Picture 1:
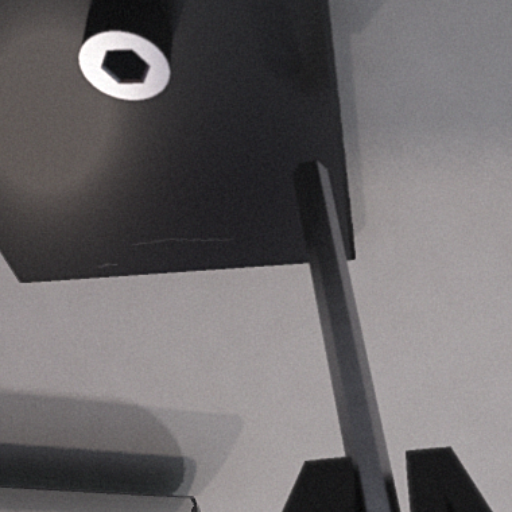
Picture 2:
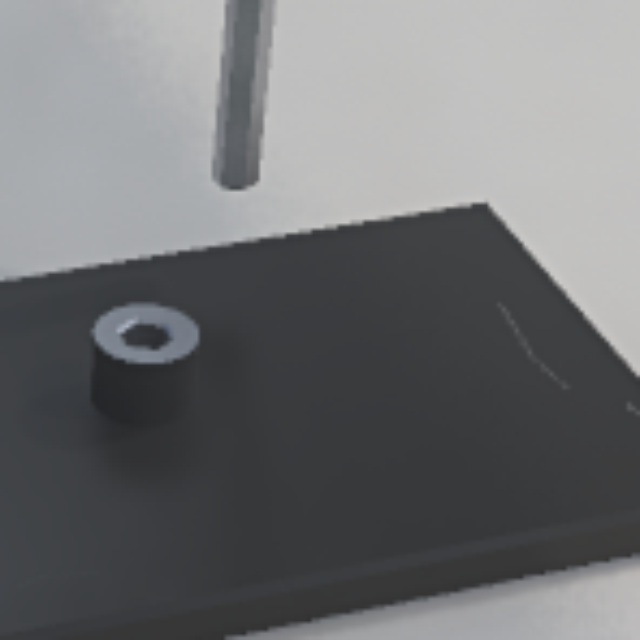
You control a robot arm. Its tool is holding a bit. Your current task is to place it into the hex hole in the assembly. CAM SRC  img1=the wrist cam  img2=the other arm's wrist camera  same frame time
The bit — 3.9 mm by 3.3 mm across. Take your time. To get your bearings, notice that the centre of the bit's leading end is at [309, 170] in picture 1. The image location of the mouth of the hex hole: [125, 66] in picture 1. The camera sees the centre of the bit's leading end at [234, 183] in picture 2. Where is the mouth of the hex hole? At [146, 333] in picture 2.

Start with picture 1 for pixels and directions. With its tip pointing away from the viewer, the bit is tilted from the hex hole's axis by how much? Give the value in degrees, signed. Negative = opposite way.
-2

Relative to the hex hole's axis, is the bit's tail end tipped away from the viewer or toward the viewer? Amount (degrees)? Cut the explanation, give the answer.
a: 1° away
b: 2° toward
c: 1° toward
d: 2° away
d
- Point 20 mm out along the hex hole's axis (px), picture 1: [104, 222]
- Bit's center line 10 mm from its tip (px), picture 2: [245, 58]
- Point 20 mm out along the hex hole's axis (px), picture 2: [161, 84]

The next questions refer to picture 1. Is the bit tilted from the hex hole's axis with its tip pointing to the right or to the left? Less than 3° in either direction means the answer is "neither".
Left
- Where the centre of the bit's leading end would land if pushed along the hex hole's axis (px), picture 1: [309, 159]
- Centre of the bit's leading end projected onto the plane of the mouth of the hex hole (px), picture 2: [232, 203]
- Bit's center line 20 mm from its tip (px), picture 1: [339, 319]
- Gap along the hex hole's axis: 1.8 mm

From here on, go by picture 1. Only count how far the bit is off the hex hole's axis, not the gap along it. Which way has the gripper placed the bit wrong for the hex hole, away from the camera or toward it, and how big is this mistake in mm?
Away from the camera, 9.8 mm.

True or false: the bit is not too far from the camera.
False

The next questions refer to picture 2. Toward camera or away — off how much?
20.2 mm away from the camera.

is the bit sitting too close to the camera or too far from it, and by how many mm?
too far from the camera, 20.2 mm
